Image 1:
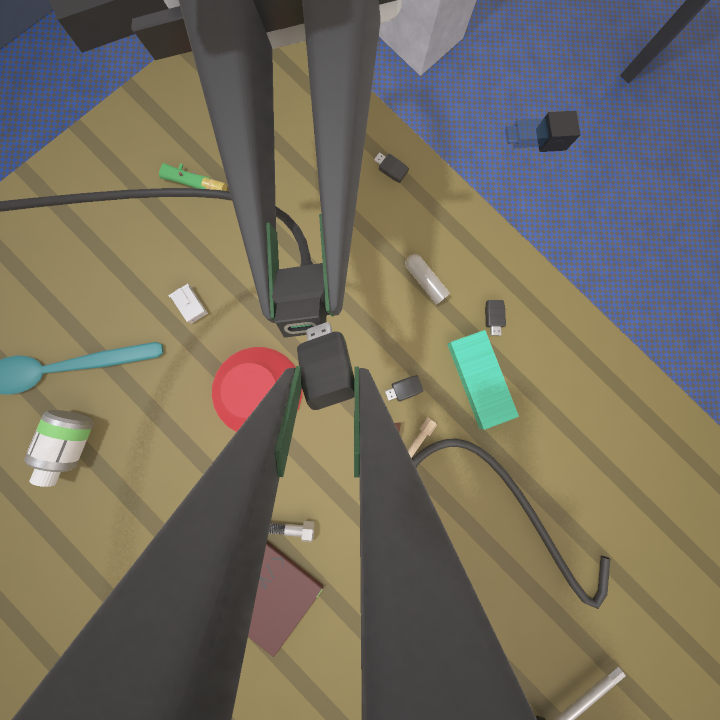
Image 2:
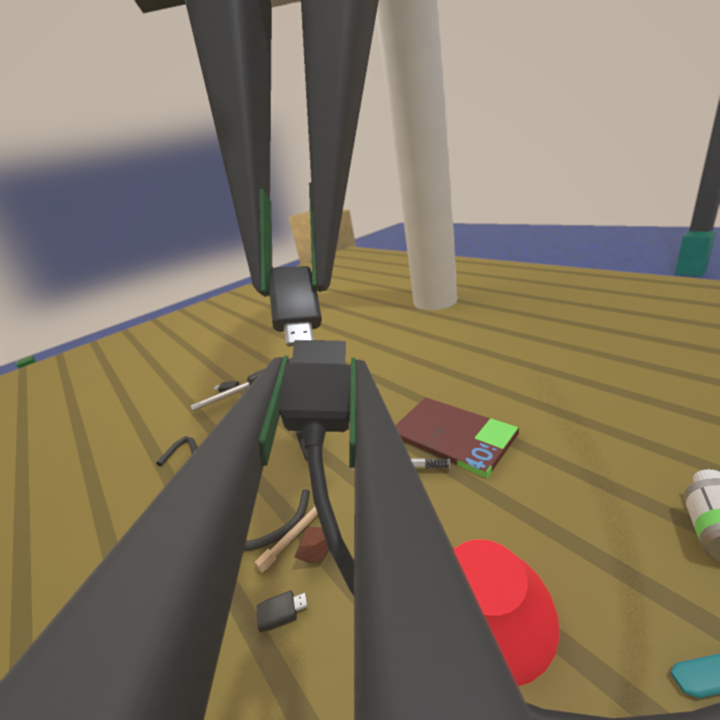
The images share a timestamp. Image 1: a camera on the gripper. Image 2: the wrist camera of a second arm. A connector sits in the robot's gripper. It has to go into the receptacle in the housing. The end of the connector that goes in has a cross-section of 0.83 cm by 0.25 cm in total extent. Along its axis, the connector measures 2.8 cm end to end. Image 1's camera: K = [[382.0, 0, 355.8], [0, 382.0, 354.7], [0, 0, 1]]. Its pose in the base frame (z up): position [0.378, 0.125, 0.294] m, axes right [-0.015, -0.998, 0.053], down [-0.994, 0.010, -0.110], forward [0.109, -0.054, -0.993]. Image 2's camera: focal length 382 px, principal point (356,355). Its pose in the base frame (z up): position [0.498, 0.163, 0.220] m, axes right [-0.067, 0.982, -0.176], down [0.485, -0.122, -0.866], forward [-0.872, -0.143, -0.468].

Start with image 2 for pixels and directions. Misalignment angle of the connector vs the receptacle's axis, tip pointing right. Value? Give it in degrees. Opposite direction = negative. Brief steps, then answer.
Tip at (300,344)
20 mm back along its center line: (293,291)
If it were straight, that would be at (306,292)
The difference has a component of 13.0 px left
At about 3.17 px/mm, that's 13.0 / 3.17 = 4.1 mm
Its back end leans asin(4.1 / 20) = 12° that way, so its tip points right
Answer: 12

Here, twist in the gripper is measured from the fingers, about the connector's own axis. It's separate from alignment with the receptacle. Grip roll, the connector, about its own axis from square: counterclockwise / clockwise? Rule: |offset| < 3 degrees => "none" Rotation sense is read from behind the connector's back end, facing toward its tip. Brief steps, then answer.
Across its tip, its midline runs from (286,345) to (314,342)
Square in the fingers, that would run from (286,347) to (313,340)
So it's rolled about 17° counterclockwise
Answer: counterclockwise

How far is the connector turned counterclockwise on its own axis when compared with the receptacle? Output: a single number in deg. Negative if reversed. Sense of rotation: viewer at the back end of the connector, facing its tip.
6
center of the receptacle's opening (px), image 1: (300,327)
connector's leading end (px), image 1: (318,327)
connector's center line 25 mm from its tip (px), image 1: (329,391)
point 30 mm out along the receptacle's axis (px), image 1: (291,411)
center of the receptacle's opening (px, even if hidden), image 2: (321,347)
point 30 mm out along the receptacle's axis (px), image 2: (326,273)
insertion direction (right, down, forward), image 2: [-0.01, 0.84, -0.54]
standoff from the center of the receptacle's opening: 0.9 mm
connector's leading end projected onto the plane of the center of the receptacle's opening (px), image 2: (300,346)
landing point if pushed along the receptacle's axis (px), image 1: (318,325)

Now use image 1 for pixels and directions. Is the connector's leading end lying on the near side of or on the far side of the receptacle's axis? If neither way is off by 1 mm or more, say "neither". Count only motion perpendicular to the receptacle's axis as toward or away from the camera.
near side

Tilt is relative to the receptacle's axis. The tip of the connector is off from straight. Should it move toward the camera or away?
toward

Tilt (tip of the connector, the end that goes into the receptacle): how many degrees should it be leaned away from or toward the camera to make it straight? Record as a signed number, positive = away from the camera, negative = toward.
-7°
